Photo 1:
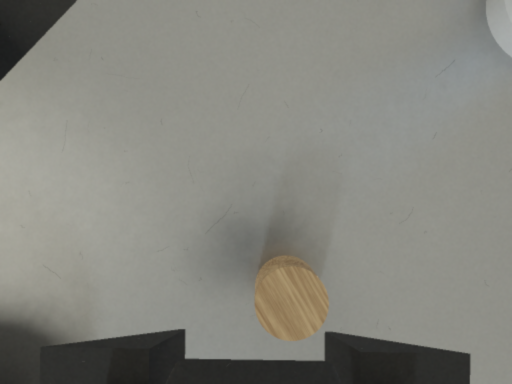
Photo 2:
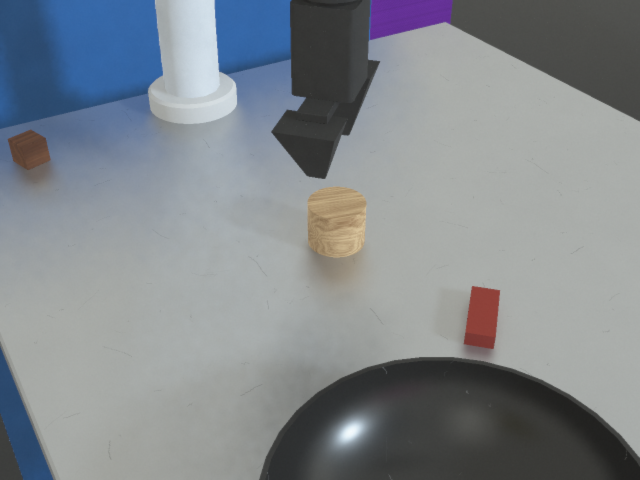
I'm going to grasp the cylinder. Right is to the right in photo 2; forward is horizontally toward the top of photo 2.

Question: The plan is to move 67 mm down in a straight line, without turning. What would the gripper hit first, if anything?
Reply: The cylinder
